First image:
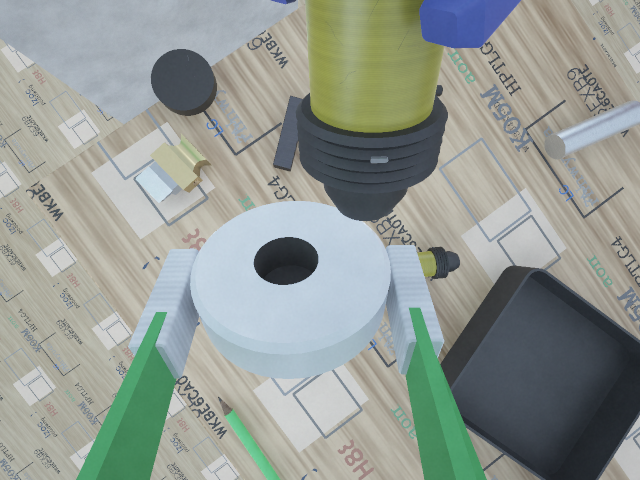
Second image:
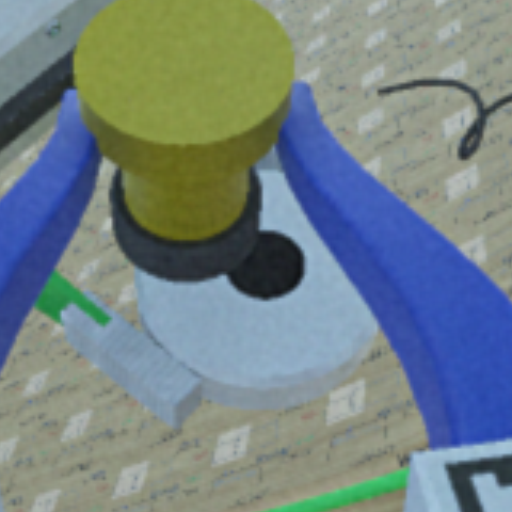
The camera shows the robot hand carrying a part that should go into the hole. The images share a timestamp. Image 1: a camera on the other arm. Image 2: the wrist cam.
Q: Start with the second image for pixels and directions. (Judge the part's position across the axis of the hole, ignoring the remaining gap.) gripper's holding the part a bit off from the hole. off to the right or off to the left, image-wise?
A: to the left
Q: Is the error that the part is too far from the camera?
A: No
